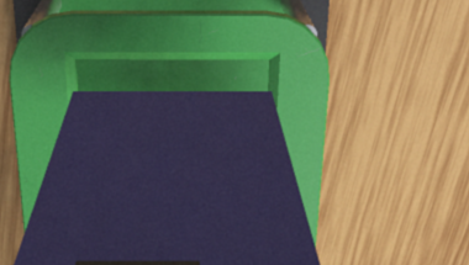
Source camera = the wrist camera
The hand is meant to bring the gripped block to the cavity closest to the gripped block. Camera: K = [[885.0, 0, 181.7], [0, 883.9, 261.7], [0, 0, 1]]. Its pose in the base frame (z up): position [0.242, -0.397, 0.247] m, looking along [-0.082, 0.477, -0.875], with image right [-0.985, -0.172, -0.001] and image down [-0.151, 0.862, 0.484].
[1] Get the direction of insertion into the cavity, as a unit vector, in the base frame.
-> [0.00, 0.00, -1.00]
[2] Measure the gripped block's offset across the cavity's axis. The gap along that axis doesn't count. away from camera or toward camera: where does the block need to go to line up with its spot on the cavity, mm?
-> away from camera, 3.8 mm
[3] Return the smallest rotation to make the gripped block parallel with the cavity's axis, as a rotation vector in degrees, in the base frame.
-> [0, 0, 0]
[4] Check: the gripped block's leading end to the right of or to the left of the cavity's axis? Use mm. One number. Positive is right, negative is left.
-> 0.1
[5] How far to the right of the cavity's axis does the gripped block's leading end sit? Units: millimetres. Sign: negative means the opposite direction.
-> 0.1
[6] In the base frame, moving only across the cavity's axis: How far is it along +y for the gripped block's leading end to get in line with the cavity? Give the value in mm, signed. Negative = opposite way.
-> 3.7
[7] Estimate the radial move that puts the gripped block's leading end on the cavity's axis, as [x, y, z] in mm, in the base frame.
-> [-0.4, 3.7, 0.0]
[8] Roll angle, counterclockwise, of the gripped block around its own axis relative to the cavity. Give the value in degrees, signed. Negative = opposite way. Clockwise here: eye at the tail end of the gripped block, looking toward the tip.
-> 0
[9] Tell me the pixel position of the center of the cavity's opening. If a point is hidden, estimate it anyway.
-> (172, 112)
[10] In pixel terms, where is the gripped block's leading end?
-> (172, 136)
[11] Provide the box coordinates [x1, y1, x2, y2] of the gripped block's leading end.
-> [73, 91, 271, 179]
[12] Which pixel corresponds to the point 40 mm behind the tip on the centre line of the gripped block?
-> (170, 227)
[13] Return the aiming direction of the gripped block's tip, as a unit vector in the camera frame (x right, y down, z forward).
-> [0.00, -0.48, 0.87]
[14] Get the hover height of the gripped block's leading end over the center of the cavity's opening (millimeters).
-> 24.8 mm
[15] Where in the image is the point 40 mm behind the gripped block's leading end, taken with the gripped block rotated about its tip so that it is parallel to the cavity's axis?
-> (169, 227)
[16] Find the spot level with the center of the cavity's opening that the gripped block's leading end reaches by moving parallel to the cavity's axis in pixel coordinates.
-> (173, 95)
